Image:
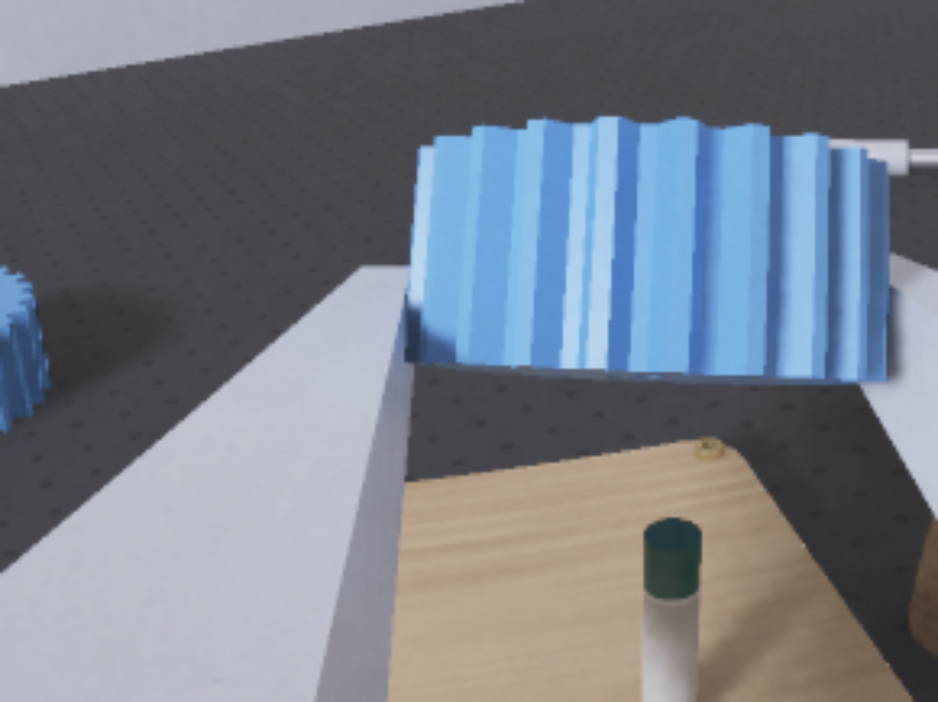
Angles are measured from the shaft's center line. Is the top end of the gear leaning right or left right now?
Right
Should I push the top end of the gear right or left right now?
Left
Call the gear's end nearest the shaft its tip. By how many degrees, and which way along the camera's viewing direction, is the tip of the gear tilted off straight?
30.0° toward the camera
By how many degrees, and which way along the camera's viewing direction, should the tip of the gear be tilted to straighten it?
30.0° away from the camera
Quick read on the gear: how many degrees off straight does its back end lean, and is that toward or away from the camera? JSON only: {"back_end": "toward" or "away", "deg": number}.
{"back_end": "away", "deg": 30.0}
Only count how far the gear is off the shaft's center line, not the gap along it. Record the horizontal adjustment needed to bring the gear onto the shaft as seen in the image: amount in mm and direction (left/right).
3.3 mm right
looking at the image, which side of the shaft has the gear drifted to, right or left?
left
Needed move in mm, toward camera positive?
-1.9 mm
